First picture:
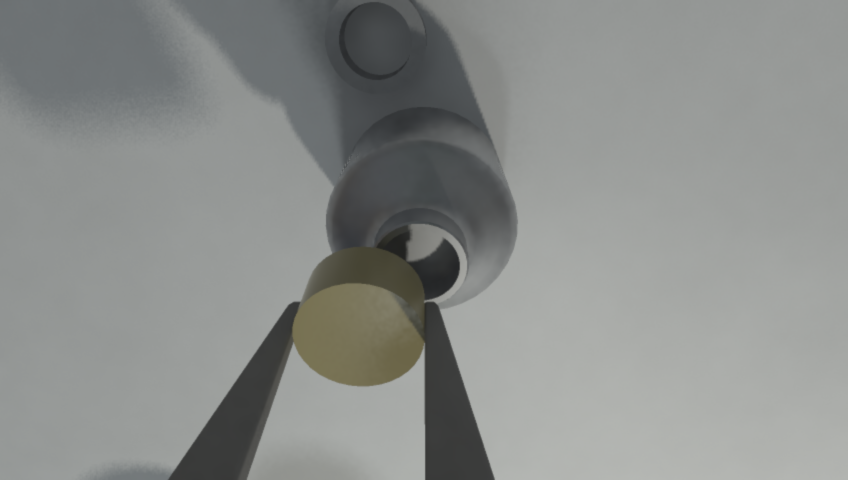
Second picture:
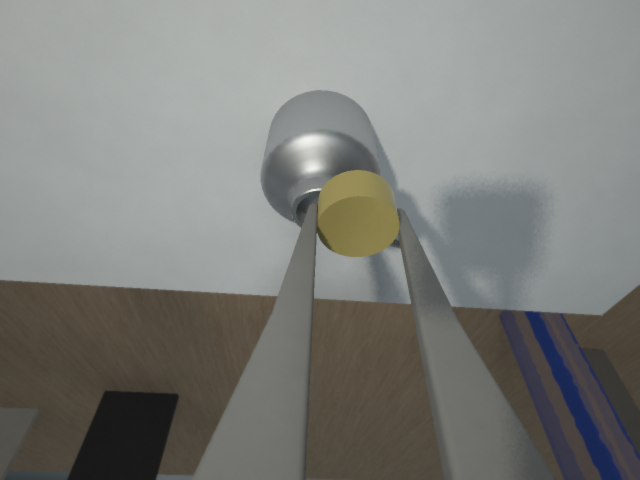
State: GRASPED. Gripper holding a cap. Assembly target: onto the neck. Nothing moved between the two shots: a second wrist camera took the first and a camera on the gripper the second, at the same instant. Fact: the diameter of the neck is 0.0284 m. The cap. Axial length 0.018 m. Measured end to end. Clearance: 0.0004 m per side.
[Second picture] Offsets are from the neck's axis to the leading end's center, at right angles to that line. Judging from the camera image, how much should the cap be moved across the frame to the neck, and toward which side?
17 mm toward the left

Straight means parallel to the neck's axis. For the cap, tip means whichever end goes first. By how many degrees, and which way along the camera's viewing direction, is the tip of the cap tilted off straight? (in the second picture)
2° away from the camera

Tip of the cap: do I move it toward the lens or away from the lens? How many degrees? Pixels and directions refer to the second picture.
Toward the lens, 2°

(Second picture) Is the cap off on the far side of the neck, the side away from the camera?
No
